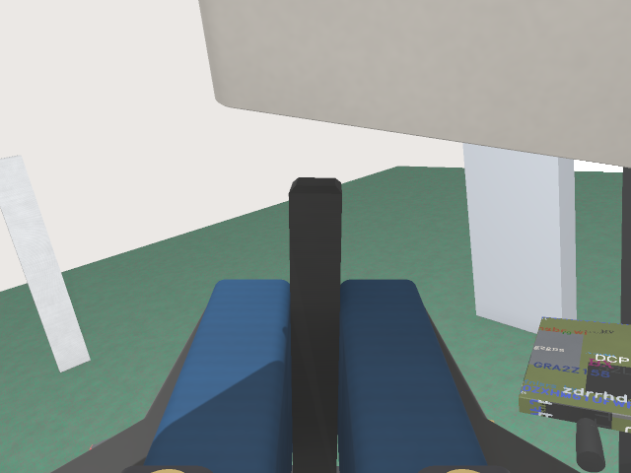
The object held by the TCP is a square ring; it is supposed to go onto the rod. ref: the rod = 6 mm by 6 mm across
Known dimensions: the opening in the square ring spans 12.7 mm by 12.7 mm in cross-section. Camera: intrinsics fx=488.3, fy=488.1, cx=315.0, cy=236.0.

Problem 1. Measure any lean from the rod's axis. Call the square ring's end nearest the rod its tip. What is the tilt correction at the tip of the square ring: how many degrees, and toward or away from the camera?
29° toward the camera
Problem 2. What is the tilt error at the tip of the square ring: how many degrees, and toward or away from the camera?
29° away from the camera
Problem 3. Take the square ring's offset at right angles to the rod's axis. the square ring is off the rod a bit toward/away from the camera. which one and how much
away, 2 mm
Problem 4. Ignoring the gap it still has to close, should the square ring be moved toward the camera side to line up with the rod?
Yes
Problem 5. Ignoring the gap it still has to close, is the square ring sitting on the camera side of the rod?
No
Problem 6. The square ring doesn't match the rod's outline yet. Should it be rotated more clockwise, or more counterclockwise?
It should be rotated more counterclockwise.
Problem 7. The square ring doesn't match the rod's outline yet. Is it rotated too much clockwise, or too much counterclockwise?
It's rotated too much clockwise.
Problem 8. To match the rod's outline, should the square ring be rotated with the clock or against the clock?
against
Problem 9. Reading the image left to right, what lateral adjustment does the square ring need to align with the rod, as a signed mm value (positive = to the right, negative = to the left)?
-14 mm
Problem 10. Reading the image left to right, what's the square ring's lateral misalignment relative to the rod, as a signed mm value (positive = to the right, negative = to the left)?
+14 mm
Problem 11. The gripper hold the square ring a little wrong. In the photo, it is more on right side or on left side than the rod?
Right side
